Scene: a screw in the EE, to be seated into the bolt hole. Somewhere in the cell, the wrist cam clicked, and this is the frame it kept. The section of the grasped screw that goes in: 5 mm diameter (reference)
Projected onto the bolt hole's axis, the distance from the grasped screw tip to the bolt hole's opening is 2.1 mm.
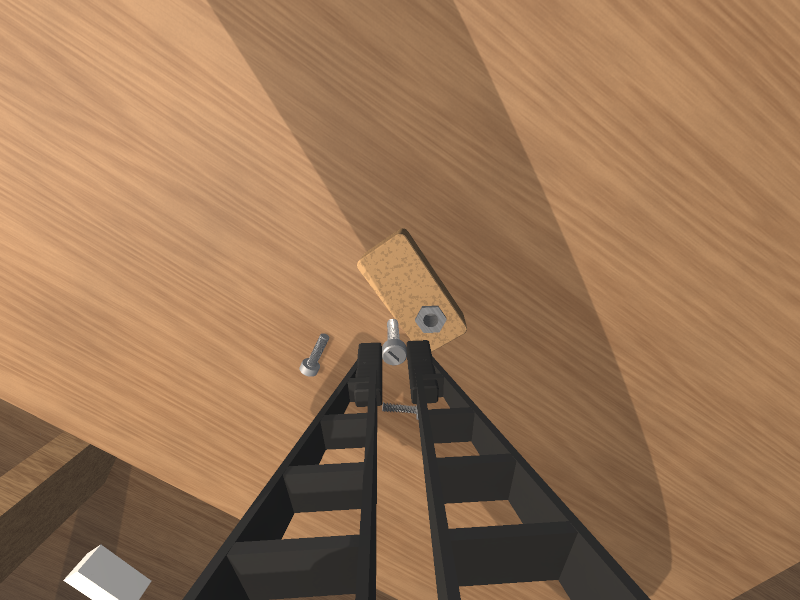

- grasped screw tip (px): [392, 323]
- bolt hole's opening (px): [430, 320]
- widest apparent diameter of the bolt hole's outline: 15 px
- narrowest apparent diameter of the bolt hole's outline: 14 px
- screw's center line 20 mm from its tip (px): [394, 351]
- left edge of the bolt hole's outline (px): [423, 319]
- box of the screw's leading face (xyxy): [387, 318, 398, 327]
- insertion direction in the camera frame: [0.07, -0.35, 0.94]
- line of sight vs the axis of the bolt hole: 24°
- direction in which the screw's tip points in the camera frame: [-0.05, -0.48, 0.88]
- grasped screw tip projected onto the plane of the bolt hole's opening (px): [393, 321]
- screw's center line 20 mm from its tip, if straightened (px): [387, 344]

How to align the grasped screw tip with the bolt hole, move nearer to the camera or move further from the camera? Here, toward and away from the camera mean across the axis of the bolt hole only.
nearer

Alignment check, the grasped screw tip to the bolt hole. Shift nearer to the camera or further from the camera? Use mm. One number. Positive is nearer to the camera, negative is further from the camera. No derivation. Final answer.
+2

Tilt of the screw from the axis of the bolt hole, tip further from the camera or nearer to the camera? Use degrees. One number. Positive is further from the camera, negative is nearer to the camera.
-8

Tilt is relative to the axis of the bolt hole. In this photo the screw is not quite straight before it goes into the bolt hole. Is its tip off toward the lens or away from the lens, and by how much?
Toward the lens, 8°

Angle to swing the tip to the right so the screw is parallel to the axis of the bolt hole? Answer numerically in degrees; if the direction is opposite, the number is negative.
+7

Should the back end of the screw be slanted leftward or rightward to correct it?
It should be slanted leftward.
